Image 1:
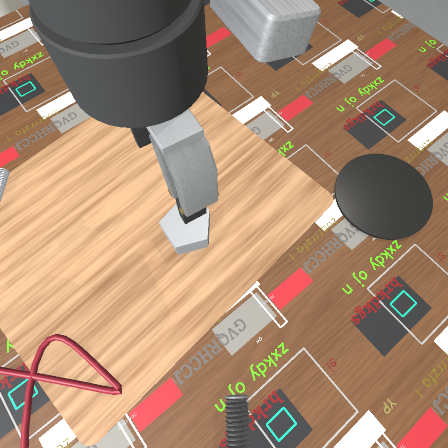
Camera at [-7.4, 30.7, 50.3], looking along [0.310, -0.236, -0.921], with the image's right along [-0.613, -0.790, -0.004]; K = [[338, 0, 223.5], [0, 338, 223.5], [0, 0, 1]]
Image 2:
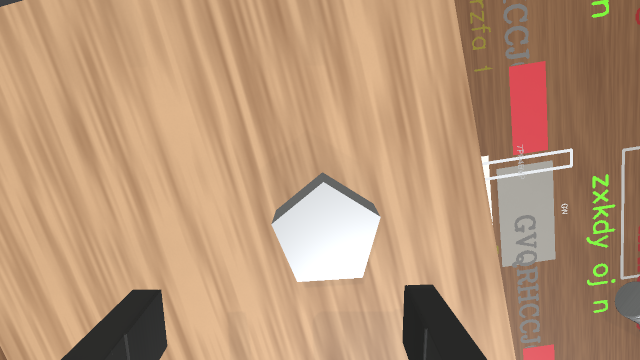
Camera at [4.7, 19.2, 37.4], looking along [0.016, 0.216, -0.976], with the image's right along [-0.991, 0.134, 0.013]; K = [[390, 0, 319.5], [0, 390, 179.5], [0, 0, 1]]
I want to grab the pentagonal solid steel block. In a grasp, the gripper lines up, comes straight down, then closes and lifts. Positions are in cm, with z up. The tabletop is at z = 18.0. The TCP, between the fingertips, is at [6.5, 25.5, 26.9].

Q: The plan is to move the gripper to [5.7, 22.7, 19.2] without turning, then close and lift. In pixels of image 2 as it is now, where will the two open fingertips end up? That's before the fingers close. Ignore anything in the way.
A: [229, 172] and [379, 170]

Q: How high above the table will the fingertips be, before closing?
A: 1.2 cm

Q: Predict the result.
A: A finger catches its edge, and pushes it aside.

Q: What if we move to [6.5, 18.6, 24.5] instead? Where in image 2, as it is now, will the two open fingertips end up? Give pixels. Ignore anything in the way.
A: [145, 83] and [367, 80]

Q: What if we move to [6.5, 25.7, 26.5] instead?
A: [170, 316] and [401, 312]

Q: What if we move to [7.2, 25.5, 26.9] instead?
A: [140, 321] and [379, 317]

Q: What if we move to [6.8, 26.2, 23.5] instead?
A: [194, 285] and [377, 282]

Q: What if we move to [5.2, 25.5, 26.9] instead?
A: [206, 312] and [445, 308]

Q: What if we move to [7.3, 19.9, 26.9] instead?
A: [90, 134] and [356, 130]

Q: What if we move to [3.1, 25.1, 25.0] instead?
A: [281, 263] and [488, 260]

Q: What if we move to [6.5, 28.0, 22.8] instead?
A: [214, 315] and [386, 312]
